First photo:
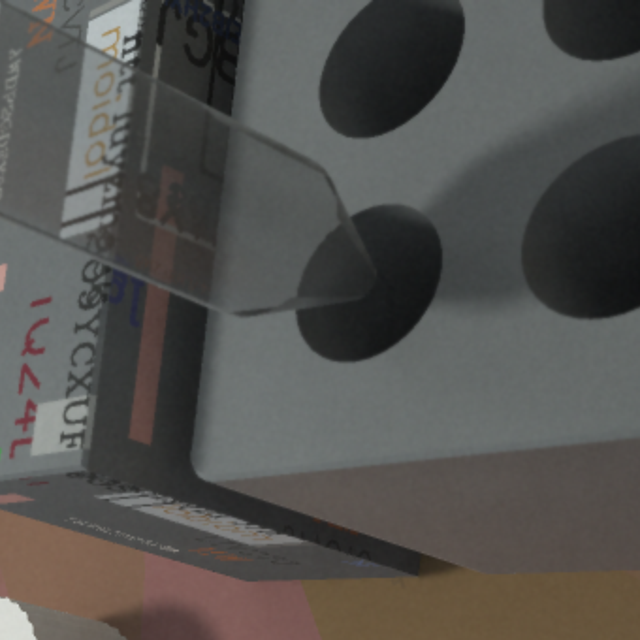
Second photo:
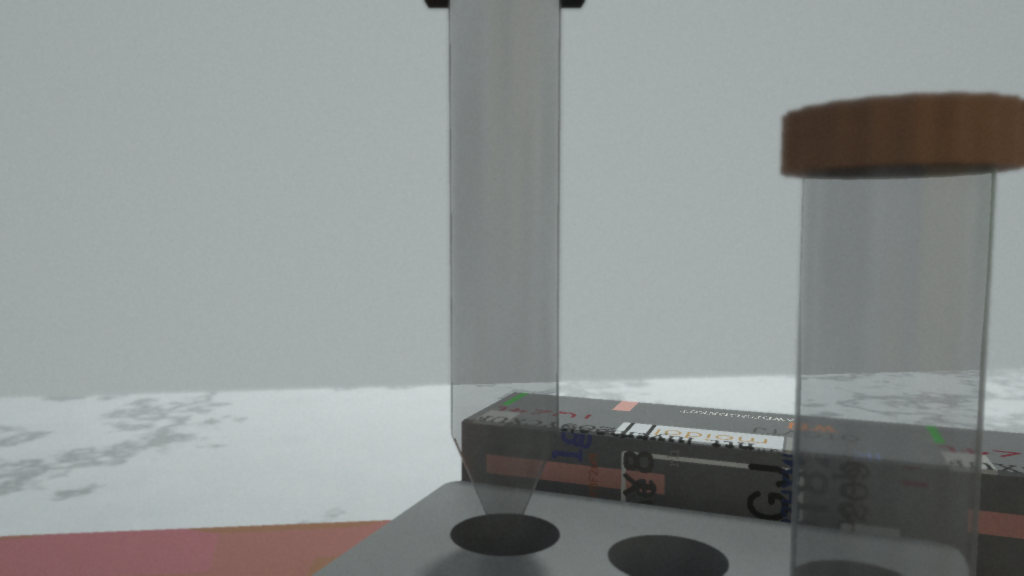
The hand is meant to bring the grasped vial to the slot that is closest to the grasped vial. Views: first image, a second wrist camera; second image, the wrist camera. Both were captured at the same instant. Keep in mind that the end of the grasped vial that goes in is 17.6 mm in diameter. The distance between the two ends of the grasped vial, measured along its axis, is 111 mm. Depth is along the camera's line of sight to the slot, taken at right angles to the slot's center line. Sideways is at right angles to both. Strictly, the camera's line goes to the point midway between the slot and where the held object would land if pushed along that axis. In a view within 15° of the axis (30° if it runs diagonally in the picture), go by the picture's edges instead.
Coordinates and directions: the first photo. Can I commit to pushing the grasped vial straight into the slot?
Yes. It's lined up and straight, so push it straight in.
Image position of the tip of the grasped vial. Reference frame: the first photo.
(358, 281)
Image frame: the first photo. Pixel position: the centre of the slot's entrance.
(365, 283)
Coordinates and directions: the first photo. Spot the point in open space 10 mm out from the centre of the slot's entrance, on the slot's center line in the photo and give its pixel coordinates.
(306, 256)
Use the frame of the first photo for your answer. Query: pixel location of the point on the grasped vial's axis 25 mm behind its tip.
(203, 208)
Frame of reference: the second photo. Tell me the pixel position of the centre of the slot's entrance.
(505, 533)
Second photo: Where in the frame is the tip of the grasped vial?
(504, 526)
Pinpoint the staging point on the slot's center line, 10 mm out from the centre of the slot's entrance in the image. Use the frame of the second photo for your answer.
(505, 473)
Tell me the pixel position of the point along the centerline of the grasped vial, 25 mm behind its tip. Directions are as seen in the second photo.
(504, 376)
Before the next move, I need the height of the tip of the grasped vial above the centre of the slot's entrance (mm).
1
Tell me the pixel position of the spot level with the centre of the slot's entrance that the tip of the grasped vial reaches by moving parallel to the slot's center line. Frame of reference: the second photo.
(504, 533)
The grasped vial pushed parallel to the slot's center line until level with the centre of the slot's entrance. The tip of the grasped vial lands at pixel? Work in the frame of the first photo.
(365, 284)
